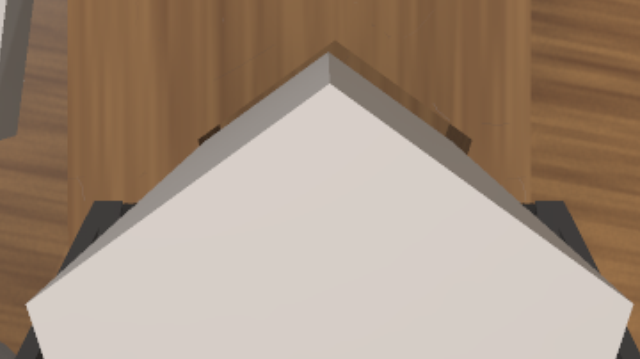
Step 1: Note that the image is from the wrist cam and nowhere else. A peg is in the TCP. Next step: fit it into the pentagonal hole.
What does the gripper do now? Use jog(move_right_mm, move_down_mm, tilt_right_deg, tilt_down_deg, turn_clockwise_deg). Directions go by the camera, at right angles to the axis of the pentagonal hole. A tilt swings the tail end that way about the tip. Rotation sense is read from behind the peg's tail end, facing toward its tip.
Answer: jog(1.0, 0.5, 0, 0, 0)
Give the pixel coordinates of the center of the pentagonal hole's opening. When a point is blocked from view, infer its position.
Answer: (335, 184)
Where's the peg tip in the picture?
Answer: (328, 182)
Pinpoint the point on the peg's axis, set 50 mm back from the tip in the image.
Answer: (328, 224)
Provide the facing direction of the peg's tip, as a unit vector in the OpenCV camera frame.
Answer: [0.00, -0.02, 1.00]
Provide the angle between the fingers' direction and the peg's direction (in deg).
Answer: 37°
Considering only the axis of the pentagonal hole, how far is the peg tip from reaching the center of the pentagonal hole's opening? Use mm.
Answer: Hard to tell from nearly end-on: probably 0 to 4 mm. A look from the side would settle it.
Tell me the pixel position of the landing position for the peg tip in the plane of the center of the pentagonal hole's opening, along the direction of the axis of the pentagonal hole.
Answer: (328, 181)
